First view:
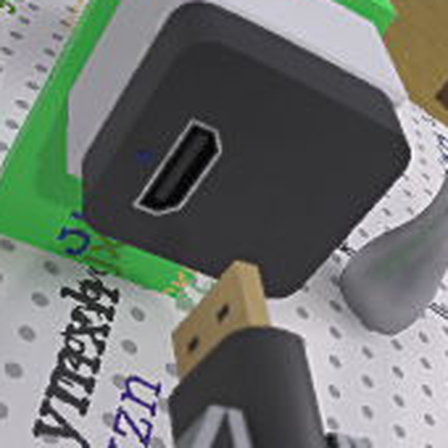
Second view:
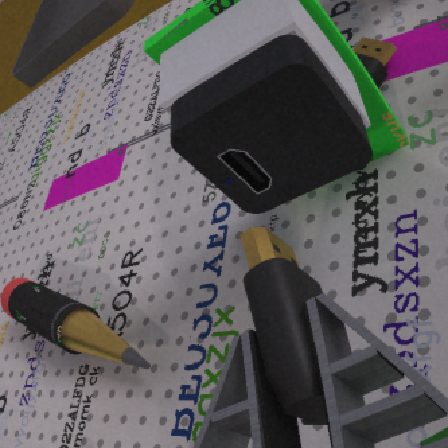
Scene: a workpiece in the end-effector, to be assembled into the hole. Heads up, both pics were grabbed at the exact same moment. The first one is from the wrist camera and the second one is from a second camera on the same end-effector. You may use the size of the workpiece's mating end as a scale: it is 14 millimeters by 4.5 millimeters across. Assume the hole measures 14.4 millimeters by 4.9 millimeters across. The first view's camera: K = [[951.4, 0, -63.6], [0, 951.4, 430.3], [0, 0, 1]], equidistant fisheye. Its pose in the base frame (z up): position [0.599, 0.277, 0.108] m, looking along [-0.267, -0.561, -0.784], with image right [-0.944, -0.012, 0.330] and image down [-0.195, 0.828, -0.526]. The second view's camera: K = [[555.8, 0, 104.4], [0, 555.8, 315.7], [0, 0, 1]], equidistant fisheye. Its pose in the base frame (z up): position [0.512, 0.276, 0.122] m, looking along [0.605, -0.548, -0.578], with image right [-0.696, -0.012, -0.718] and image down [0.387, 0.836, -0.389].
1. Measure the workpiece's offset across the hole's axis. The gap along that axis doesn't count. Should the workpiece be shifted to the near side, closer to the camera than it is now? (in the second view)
No
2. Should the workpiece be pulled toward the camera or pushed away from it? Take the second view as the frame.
pushed
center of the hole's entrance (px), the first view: (181, 171)
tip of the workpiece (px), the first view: (218, 300)
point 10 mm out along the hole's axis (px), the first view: (187, 224)
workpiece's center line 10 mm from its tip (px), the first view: (234, 379)
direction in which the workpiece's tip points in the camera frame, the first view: [-0.01, -0.88, 0.48]
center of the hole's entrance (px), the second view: (248, 170)
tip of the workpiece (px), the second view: (269, 243)
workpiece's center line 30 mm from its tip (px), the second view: (312, 388)
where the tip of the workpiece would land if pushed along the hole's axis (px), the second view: (261, 164)
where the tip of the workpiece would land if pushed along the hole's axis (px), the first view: (203, 181)
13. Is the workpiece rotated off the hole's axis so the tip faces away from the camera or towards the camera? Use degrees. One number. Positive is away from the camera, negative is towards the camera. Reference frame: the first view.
-9
